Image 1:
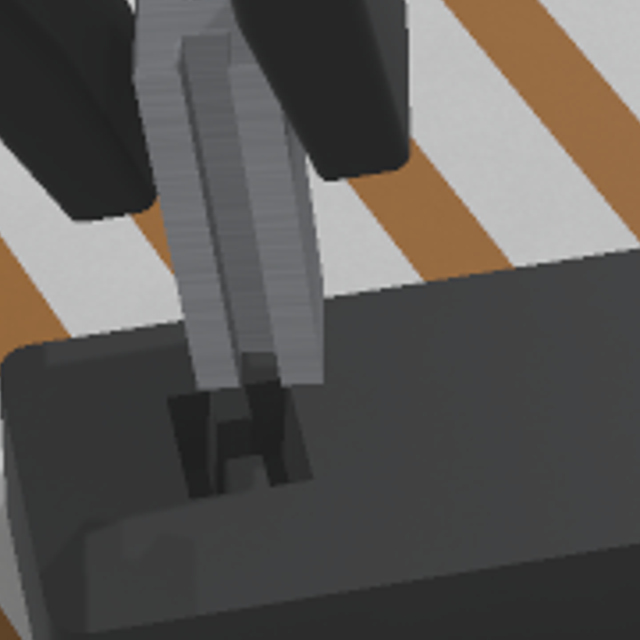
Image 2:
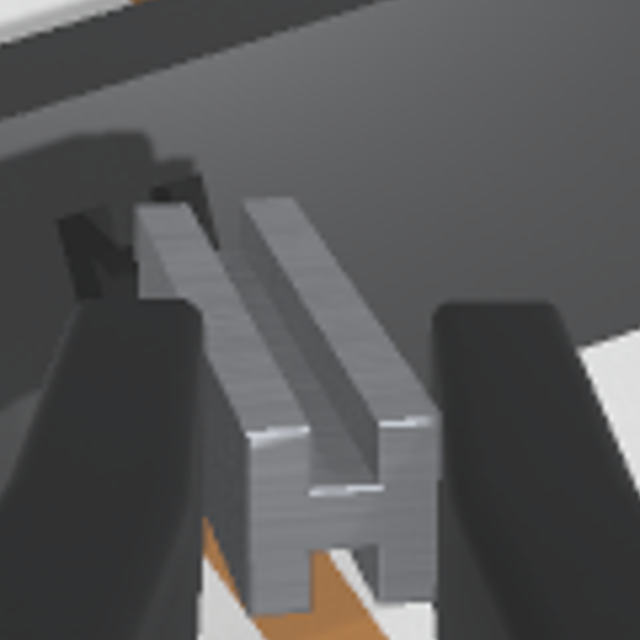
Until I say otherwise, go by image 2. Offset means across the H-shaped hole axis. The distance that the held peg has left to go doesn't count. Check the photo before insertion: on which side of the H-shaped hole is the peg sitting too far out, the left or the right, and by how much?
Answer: The right, 1 mm
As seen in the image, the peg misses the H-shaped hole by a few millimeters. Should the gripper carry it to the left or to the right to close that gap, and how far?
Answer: To the left, 1 mm
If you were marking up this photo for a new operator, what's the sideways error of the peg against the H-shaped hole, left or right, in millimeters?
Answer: Right, 1 mm
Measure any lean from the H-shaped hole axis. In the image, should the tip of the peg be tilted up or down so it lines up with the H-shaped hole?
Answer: down
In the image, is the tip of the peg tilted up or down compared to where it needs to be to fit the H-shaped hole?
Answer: up
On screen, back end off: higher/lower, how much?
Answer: Lower, 2°
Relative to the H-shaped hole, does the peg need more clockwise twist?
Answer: No.
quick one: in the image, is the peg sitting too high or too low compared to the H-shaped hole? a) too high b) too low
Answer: a
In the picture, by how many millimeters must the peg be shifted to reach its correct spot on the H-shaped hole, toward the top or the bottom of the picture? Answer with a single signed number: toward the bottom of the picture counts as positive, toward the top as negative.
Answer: +2 mm
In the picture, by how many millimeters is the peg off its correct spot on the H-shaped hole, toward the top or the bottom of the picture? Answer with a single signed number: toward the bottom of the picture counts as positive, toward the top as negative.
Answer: -2 mm
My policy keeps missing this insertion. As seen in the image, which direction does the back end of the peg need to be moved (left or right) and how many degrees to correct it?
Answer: Right, 7 degrees
